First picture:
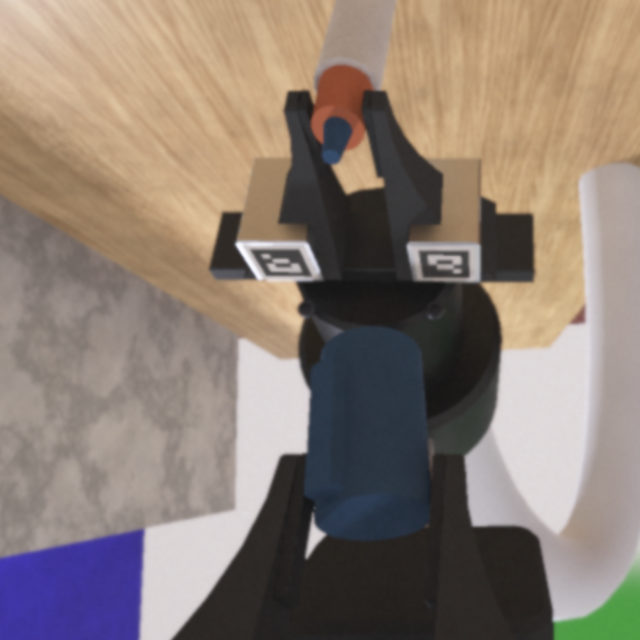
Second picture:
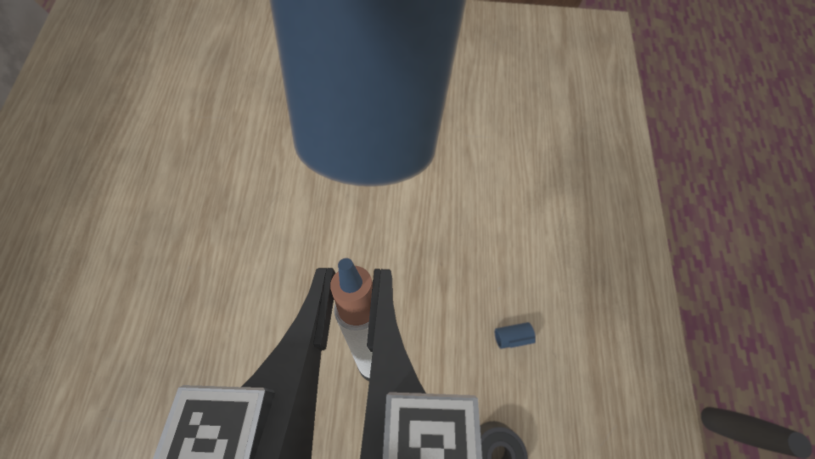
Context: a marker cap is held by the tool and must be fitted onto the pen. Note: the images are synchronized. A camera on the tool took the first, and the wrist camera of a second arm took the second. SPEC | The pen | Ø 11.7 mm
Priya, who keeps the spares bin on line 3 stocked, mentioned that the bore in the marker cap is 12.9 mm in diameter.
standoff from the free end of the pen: 40.1 mm
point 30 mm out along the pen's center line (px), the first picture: (304, 275)
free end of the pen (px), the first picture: (331, 157)
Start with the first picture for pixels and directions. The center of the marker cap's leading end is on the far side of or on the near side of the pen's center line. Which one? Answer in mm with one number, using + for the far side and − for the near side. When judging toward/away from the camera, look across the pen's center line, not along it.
+5.3
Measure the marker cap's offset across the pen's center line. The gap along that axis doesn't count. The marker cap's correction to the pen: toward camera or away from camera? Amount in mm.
Toward camera, 5.3 mm.
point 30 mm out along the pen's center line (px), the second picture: (313, 162)
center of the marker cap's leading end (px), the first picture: (371, 356)
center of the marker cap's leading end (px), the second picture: (366, 143)
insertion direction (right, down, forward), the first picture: [0.02, -0.84, 0.54]
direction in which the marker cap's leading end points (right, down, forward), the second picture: [-0.11, 0.67, 0.73]
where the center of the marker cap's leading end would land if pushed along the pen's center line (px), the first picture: (393, 193)
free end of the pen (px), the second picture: (345, 264)
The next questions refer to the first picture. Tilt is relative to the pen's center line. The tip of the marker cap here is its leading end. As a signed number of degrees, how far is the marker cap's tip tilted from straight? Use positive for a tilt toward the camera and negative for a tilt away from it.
-5°
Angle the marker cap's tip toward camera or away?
toward
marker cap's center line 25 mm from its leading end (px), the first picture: (374, 494)
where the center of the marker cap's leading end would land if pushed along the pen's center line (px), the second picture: (388, 299)
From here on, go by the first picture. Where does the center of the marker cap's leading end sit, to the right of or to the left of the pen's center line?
right
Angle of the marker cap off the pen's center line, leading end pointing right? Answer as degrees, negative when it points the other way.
-6
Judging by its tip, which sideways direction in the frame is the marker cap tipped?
Left
